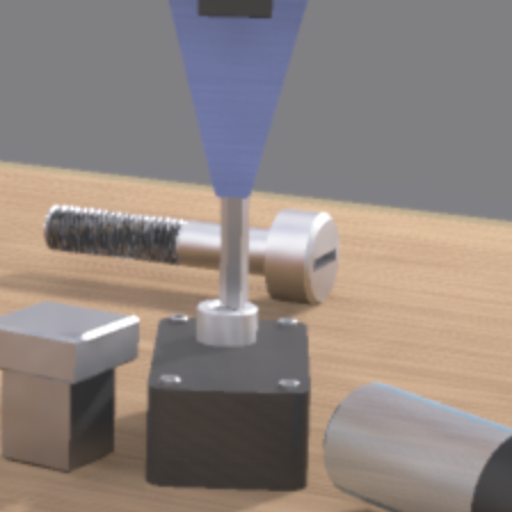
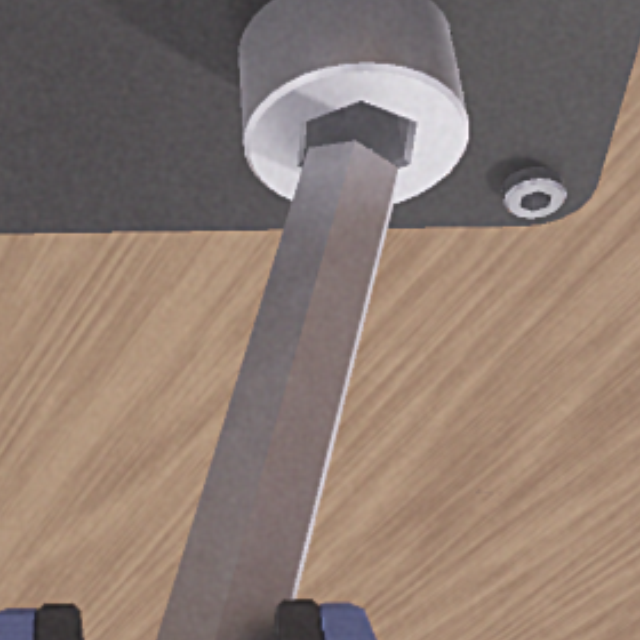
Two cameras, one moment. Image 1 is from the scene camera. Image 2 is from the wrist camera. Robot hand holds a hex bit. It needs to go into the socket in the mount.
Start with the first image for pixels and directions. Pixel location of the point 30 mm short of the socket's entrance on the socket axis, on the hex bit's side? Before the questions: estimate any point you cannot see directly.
x=230, y=196
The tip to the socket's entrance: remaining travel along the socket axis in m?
0.001 m
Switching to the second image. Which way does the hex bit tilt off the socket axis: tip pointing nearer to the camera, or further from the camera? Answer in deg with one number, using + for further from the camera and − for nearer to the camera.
3
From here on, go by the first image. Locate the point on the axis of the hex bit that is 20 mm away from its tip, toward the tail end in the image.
x=234, y=238
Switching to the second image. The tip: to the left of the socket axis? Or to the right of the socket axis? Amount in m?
0.001 m left
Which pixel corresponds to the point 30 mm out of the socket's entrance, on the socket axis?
x=408, y=549
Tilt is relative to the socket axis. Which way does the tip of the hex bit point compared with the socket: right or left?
Right
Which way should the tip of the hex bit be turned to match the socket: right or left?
Left
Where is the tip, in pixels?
x=352, y=170
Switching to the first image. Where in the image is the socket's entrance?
x=227, y=306
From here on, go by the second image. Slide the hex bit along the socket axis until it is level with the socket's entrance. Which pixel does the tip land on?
x=351, y=159
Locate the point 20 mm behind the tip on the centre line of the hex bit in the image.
x=286, y=409
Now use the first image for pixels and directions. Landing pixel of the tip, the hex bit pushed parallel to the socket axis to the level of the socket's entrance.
x=233, y=306
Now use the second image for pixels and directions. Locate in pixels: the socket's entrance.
x=356, y=144
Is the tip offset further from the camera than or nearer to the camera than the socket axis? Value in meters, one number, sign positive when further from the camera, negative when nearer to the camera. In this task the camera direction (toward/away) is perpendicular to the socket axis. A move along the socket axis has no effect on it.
0.002
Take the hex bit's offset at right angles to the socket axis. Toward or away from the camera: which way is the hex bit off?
Away from the camera
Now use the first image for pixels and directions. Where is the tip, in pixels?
x=233, y=303
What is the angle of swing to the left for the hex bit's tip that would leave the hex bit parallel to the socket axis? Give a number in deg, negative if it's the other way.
1
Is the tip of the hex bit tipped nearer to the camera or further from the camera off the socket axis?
Further
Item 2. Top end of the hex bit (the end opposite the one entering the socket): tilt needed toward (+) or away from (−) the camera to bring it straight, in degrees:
-18°
